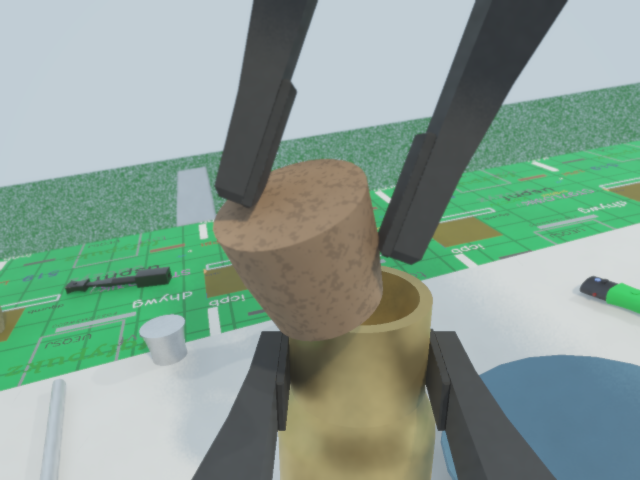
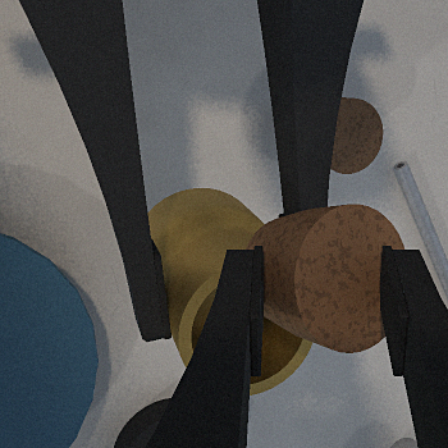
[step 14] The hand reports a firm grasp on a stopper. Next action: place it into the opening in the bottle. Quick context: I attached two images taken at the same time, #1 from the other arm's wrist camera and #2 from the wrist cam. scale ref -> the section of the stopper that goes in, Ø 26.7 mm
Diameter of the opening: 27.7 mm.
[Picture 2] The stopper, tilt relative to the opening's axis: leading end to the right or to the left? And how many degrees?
15 deg left

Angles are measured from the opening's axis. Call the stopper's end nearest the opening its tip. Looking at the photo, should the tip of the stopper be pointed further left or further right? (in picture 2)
It should be pointed further right.

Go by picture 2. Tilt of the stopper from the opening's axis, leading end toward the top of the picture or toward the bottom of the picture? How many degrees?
13 deg down

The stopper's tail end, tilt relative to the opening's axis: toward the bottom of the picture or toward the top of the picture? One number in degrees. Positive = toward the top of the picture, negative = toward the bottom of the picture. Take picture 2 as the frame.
13

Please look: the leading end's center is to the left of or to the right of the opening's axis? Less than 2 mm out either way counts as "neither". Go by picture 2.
Right

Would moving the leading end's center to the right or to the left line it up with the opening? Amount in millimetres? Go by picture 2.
6.2 mm left

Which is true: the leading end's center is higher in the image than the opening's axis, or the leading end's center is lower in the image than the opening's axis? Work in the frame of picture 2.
Higher

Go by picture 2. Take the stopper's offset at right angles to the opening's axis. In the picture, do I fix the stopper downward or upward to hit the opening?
Fix it downward in the picture.

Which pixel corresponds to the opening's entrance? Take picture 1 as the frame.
(359, 294)

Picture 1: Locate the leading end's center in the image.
(327, 298)

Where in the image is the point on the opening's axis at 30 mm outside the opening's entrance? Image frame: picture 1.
(363, 168)

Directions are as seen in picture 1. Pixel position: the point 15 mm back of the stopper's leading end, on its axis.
(303, 239)

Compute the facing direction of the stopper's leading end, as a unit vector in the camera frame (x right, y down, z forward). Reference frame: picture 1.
[0.28, 0.78, 0.56]

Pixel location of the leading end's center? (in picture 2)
(286, 269)

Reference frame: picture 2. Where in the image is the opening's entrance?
(250, 329)

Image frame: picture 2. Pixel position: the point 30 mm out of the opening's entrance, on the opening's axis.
(294, 394)

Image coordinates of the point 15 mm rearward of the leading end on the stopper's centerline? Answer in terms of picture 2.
(327, 274)

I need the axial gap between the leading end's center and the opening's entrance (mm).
7.6

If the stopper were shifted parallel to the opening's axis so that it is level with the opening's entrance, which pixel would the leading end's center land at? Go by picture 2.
(275, 258)

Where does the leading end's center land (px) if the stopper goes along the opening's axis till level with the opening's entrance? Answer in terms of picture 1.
(326, 331)
